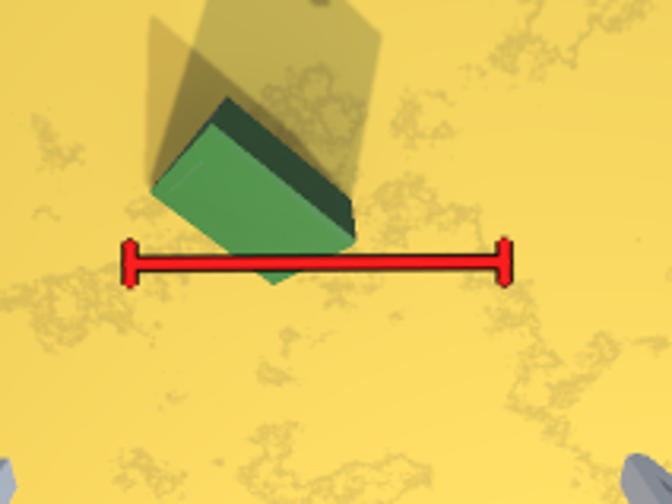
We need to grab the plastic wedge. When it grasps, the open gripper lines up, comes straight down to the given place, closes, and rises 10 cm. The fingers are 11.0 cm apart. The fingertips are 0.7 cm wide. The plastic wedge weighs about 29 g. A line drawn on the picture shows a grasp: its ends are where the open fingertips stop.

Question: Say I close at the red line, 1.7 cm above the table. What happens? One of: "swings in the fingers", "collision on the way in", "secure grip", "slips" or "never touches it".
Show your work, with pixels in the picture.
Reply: Open fingertips: (130, 263) and (504, 262)
Way in: clear.
The fingers overlap it by 0.5 cm from their tips.
They meet a corner or a slope.
That's too steep for friction to hold.
Answer: slips
